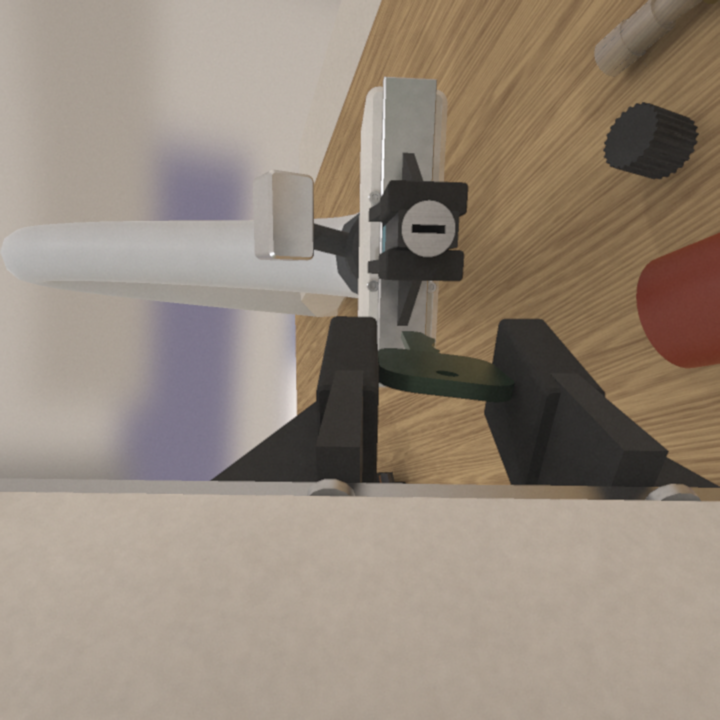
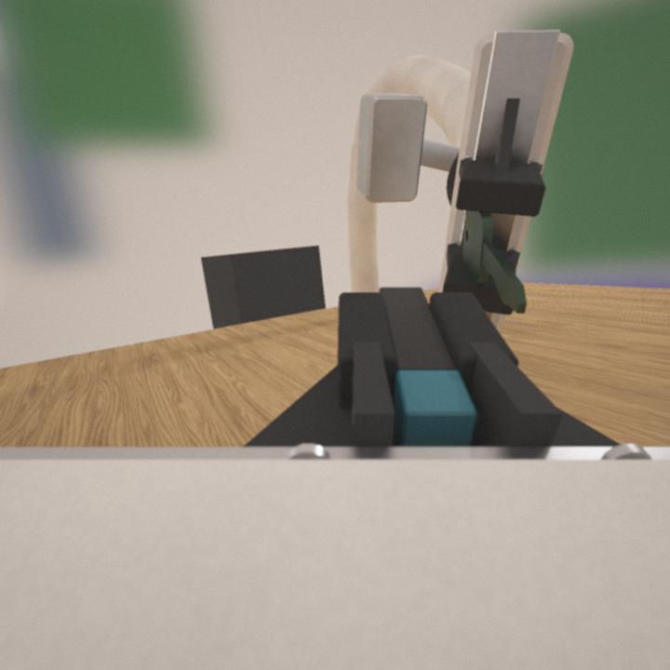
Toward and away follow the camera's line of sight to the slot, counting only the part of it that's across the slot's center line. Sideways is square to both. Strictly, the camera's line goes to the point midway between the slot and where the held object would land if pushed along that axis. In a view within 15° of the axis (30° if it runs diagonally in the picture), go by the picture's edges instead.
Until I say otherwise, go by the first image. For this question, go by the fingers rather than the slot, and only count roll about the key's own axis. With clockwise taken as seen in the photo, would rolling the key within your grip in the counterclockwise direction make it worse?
No

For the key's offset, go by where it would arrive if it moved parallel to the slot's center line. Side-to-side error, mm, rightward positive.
-3.1 mm

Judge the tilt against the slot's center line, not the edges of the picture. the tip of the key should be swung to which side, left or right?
left

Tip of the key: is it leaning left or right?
Right.

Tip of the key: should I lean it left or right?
Left.

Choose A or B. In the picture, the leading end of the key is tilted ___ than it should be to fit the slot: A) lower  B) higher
B

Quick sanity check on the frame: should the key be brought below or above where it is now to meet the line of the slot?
Above

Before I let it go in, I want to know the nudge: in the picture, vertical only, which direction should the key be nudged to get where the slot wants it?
Up

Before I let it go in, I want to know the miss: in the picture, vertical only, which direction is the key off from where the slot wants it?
Down

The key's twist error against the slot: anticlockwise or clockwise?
The twist error is clockwise.

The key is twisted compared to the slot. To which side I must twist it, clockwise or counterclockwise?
Counterclockwise

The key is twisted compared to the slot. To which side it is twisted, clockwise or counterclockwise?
Clockwise
